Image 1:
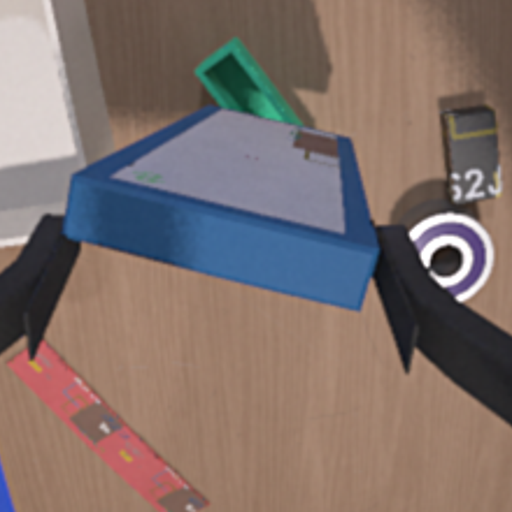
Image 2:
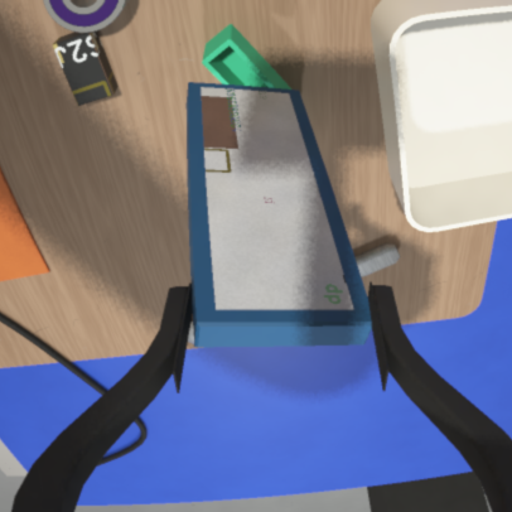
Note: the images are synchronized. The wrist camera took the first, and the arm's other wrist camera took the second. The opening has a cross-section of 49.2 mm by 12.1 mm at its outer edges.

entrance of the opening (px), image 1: [260, 120]
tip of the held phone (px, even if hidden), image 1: [276, 135]
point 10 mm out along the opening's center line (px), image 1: [260, 126]
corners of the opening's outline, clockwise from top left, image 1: [202, 72], [231, 51], [317, 166], [288, 186]
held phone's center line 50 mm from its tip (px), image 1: [262, 160]
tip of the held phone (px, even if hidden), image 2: [242, 95]
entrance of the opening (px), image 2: [255, 92]
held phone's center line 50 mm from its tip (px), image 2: [254, 161]
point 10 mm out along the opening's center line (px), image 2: [255, 101]
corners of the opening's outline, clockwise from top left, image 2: [208, 62], [229, 45], [300, 121], [279, 136]
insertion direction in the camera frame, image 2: [-0.09, -0.70, 0.71]
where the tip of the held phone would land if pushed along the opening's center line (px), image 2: [242, 86]
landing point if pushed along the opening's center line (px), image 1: [276, 129]
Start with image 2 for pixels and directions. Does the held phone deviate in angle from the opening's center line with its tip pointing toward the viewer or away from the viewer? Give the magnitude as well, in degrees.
toward, 5.5°
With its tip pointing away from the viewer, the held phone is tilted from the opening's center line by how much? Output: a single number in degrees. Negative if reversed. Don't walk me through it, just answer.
-5.5
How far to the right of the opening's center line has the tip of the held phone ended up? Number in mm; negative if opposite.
-5.6
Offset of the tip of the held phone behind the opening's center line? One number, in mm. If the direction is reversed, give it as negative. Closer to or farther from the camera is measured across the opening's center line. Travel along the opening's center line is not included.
-3.1
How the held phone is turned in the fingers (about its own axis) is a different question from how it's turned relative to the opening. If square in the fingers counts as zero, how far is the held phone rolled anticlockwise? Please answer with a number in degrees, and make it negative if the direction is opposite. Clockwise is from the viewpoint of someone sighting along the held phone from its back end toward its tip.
-10.4
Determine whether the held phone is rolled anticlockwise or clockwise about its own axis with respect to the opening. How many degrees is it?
anticlockwise, 41.6°
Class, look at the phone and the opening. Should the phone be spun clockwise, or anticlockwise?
clockwise
